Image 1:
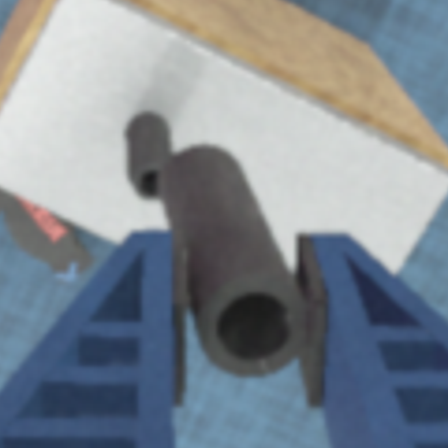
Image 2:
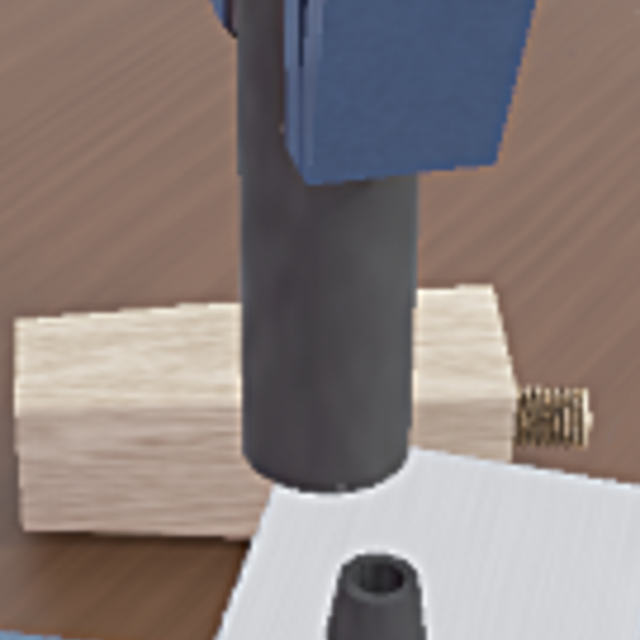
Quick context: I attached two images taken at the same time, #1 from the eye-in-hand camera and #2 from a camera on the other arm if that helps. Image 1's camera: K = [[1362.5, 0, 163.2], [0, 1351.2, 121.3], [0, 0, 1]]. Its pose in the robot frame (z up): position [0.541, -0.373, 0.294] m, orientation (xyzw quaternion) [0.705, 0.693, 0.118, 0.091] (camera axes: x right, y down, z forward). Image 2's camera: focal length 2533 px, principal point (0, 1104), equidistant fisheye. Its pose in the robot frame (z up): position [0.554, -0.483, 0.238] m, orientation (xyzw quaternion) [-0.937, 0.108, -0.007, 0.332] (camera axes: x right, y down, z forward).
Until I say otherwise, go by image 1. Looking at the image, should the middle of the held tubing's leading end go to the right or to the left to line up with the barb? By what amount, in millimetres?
5.8 mm left
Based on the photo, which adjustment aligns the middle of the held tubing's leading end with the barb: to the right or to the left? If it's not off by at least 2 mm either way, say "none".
Left
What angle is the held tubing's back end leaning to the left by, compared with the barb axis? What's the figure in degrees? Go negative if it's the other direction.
-3
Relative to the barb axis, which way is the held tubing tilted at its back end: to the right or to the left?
Right
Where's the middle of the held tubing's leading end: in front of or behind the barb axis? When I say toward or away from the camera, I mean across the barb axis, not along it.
In front
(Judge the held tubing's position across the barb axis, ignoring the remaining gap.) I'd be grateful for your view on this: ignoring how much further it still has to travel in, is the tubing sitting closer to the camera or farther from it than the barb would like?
closer
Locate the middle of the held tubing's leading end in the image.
(201, 184)
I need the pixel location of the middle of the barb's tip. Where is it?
(152, 183)
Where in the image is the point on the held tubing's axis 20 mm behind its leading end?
(225, 249)
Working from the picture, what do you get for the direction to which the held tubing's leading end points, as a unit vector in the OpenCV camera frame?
[-0.10, -0.29, 0.95]
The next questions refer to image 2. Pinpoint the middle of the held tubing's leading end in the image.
(325, 450)
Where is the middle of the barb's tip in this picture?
(379, 577)
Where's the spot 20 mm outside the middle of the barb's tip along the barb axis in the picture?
(393, 306)
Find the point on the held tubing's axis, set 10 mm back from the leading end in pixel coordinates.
(327, 310)
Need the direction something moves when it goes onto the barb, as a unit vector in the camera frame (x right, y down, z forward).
[0.06, 0.62, 0.78]
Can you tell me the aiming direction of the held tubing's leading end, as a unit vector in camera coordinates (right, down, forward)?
[0.06, 0.67, 0.74]
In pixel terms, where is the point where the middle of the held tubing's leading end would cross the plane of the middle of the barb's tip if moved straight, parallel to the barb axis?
(322, 528)
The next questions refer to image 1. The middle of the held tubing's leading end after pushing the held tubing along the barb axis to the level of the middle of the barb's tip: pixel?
(198, 167)
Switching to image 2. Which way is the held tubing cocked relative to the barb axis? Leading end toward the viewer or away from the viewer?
Toward
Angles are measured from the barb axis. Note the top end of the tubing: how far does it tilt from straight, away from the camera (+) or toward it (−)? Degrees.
3°
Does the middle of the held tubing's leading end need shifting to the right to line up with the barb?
Yes
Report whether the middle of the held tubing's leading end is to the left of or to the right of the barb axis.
Left
